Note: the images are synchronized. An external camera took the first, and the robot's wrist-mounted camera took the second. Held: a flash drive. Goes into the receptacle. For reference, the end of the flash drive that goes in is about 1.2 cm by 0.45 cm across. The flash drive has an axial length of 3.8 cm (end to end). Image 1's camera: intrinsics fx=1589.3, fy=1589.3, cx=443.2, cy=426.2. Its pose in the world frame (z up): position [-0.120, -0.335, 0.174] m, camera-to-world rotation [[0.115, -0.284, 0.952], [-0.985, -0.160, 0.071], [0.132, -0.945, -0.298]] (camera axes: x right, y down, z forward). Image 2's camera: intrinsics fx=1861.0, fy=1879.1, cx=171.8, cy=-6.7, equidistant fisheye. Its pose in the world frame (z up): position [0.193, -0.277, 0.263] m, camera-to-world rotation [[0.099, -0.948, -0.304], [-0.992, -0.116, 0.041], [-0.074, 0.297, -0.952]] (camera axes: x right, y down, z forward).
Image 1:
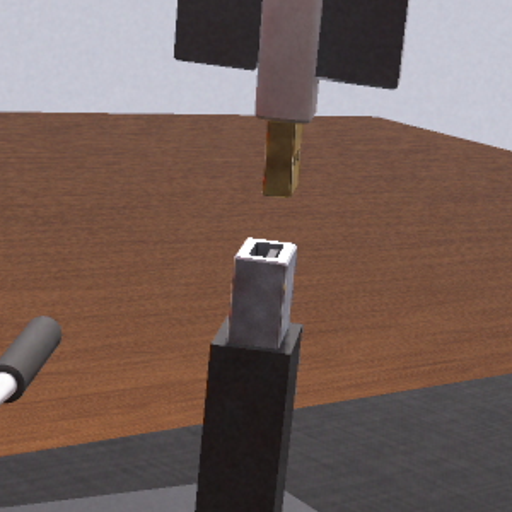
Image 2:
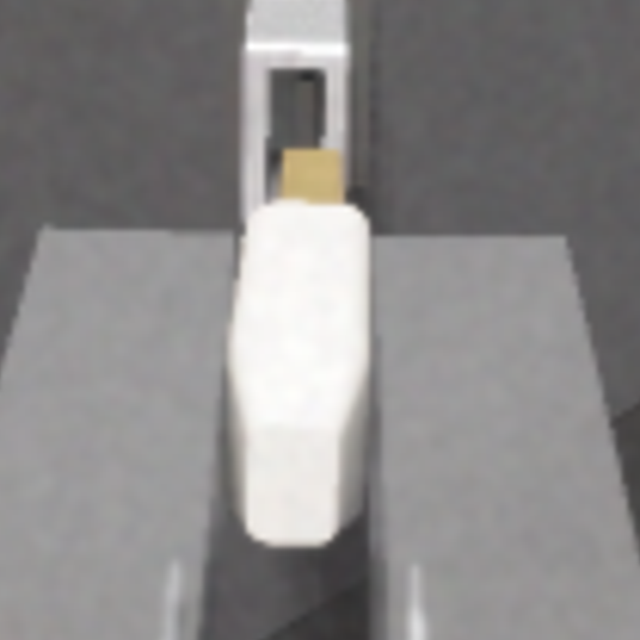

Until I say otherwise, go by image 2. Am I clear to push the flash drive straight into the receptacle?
Not yet. Shift the flash drive 1.5 mm to the left and 2.5 mm toward the viewer. Then guide it straight in.
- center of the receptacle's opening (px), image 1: (266, 249)
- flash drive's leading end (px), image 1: (280, 190)
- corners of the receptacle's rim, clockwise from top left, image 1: (256, 240), (285, 244), (277, 259), (247, 255)
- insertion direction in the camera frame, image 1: [-0.13, 0.95, 0.30]
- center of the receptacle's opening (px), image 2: (295, 139)
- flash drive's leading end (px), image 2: (311, 219)
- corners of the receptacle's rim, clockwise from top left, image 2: (266, 68), (325, 69), (322, 208), (265, 207)
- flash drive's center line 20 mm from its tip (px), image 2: (302, 342)
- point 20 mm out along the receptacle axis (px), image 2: (291, 241)
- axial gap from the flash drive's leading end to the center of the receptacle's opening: 10.5 mm
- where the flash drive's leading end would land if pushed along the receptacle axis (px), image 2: (312, 167)
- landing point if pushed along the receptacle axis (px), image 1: (273, 253)
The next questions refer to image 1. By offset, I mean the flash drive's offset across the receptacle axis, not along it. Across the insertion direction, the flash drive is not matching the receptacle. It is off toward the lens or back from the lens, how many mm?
Toward the lens, 2.6 mm.
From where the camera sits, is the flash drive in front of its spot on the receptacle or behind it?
in front
